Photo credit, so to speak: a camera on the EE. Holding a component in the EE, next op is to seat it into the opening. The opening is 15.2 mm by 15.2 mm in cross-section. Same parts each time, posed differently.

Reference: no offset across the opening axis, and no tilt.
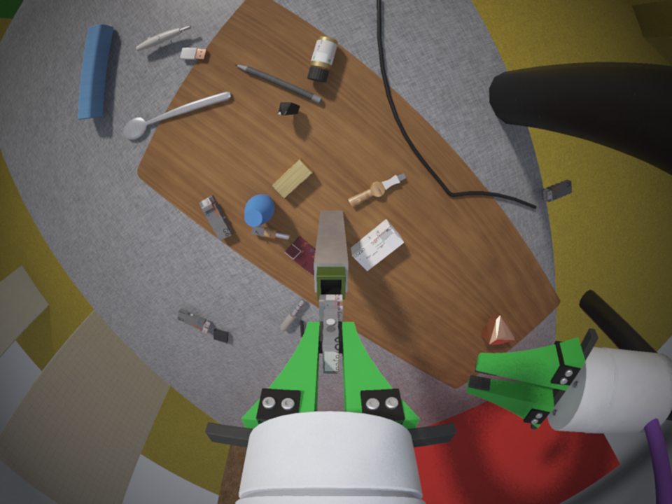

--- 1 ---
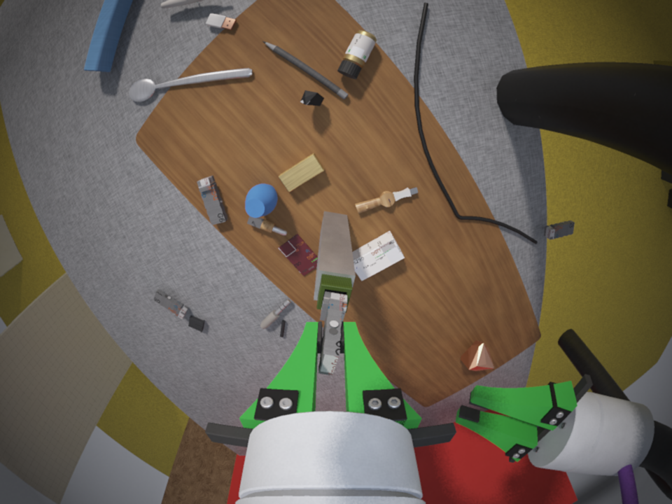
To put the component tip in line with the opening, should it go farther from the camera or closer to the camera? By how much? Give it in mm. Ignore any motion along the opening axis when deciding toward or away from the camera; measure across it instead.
farther, 0.1 mm

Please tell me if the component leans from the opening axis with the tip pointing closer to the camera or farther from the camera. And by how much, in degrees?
closer, 4 degrees

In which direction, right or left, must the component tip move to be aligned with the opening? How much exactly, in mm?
0.0 mm

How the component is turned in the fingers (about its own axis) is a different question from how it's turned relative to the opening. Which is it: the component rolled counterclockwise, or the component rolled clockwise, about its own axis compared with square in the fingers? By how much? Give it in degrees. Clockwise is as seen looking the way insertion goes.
clockwise, 10 degrees
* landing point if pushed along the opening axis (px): [334, 299]

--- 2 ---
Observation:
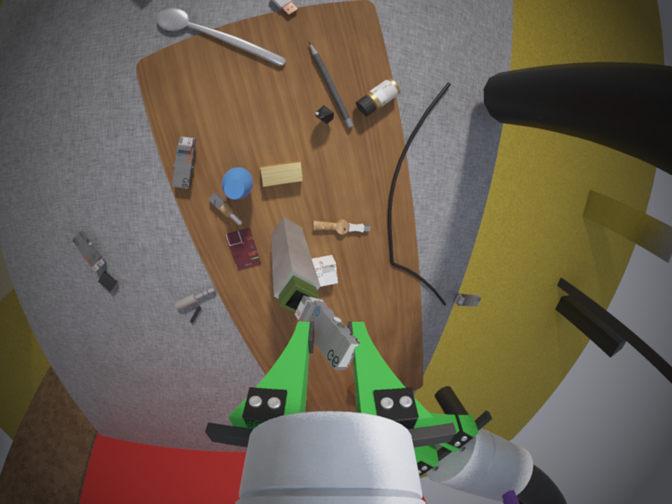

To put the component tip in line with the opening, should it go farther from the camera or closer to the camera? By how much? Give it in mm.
farther, 4.8 mm

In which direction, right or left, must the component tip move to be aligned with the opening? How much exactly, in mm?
left, 5.2 mm

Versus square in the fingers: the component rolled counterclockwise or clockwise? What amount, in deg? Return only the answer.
clockwise, 29 degrees
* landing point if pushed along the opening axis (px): [305, 294]

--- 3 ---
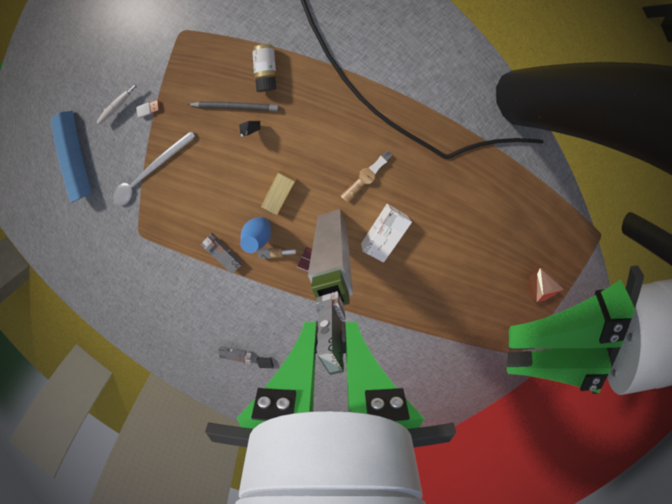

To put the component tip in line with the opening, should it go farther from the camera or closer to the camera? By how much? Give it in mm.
closer, 2.1 mm

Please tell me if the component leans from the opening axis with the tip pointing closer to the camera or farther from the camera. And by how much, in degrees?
closer, 2 degrees

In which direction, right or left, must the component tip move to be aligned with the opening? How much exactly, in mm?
left, 0.2 mm

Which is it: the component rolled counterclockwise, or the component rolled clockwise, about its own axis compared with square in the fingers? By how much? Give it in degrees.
counterclockwise, 20 degrees
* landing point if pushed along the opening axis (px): [330, 298]

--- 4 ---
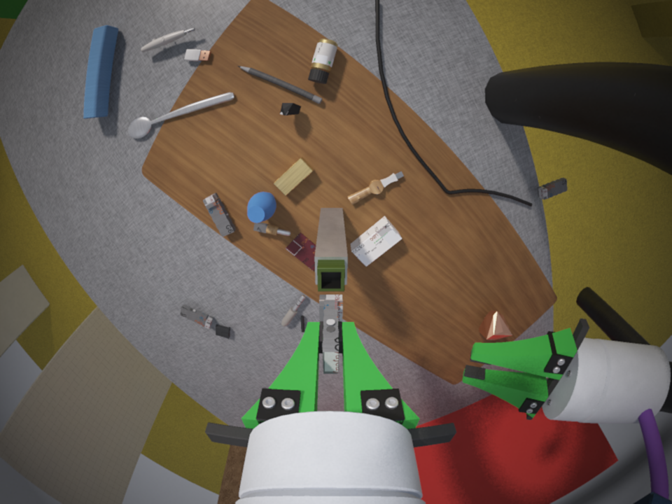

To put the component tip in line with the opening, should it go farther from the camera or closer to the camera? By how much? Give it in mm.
0.0 mm

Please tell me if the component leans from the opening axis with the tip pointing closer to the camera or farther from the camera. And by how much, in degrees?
0 degrees

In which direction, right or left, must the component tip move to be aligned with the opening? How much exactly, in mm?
0.0 mm

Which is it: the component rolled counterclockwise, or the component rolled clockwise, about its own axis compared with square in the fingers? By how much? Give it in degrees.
0 degrees
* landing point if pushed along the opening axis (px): [331, 280]

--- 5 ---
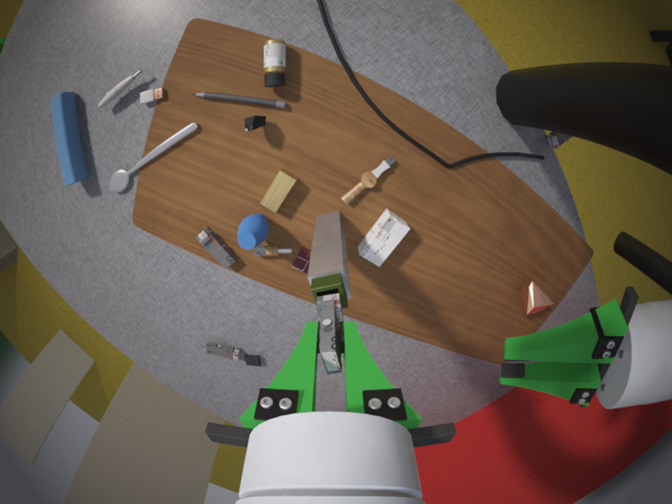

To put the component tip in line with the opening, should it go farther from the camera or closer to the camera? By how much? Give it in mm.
closer, 1.9 mm

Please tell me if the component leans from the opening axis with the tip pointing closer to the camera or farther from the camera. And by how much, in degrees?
0 degrees

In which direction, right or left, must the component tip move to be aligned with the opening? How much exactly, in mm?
left, 0.4 mm

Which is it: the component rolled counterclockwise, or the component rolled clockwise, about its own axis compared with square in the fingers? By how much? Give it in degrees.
counterclockwise, 11 degrees
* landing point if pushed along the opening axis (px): [330, 301]

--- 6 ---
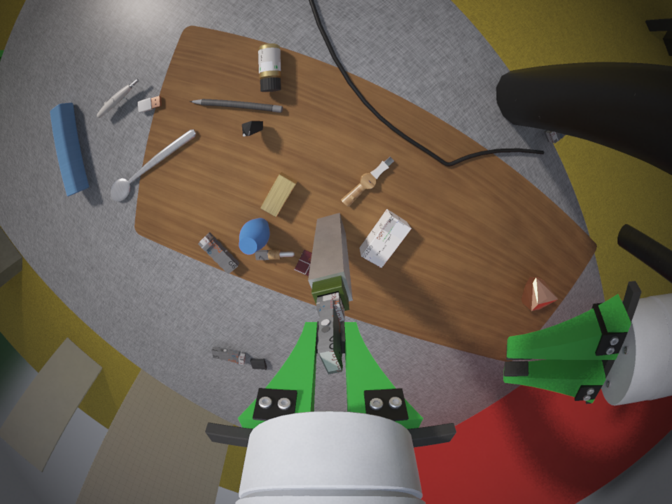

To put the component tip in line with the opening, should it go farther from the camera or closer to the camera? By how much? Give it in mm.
0.0 mm

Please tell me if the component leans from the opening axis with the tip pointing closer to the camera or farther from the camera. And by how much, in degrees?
0 degrees

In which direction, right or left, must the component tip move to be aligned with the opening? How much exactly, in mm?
0.0 mm

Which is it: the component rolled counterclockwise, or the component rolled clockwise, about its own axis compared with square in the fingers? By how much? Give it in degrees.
counterclockwise, 16 degrees
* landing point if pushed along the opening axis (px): [330, 302]

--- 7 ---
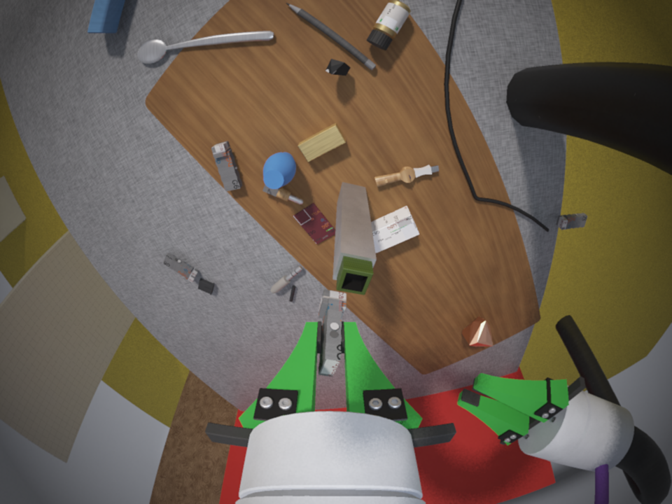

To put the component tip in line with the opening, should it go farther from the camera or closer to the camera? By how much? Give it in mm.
closer, 3.8 mm

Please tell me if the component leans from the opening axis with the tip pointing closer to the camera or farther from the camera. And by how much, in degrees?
0 degrees

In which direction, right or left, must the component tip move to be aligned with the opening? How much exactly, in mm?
right, 14.8 mm

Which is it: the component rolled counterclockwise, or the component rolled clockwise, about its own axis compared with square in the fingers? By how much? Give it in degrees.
clockwise, 13 degrees
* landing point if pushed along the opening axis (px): [333, 286]
